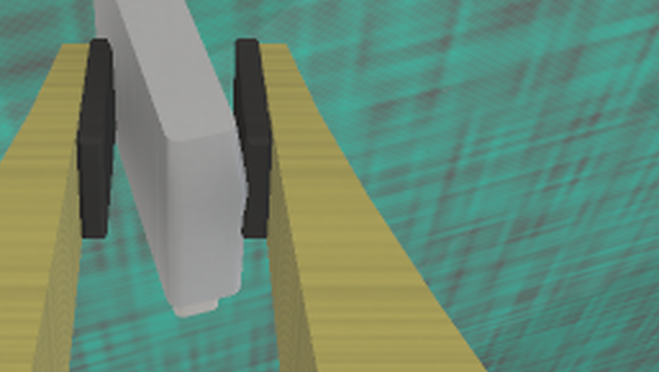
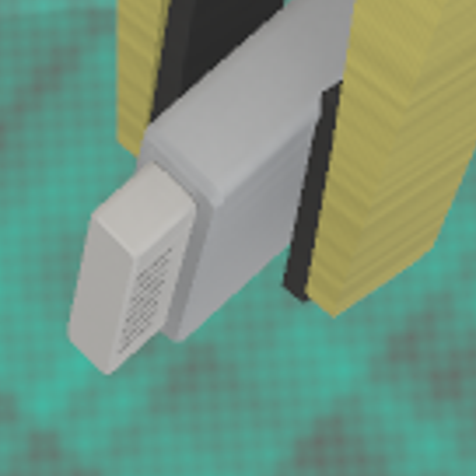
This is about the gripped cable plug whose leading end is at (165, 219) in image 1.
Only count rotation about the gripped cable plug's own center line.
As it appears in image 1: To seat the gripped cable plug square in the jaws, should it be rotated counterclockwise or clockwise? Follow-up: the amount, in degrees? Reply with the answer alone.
clockwise, 16°

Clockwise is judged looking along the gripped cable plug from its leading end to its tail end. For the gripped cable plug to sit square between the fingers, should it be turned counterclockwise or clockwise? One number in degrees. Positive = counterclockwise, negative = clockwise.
16

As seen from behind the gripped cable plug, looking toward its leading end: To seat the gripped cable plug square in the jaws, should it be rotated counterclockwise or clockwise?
clockwise
